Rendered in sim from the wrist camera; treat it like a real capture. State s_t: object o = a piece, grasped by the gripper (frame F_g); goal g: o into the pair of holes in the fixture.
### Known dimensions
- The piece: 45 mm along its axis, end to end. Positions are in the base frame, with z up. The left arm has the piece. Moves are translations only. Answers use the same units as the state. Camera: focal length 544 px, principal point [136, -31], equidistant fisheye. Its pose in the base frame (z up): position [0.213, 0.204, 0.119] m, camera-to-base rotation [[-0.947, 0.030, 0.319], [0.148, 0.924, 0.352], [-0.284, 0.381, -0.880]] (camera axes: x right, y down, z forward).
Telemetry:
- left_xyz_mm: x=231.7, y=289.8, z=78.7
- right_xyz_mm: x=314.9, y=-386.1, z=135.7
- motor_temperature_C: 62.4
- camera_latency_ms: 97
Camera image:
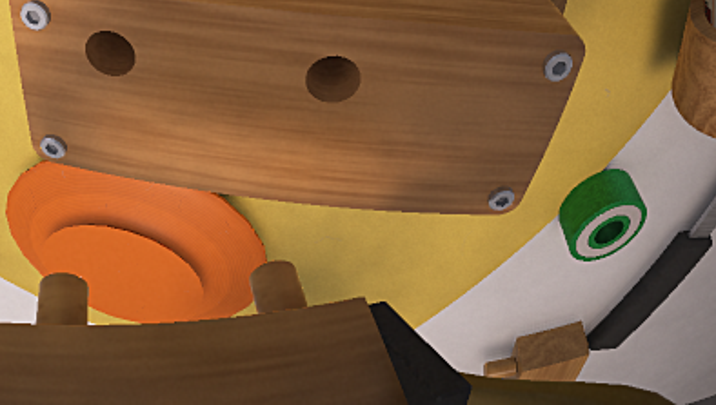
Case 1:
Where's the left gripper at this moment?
x=231.7, y=289.8, z=78.7
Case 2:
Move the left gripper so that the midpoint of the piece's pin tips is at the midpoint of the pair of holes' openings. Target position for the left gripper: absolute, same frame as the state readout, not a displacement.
x=223.7, y=254.4, z=60.1
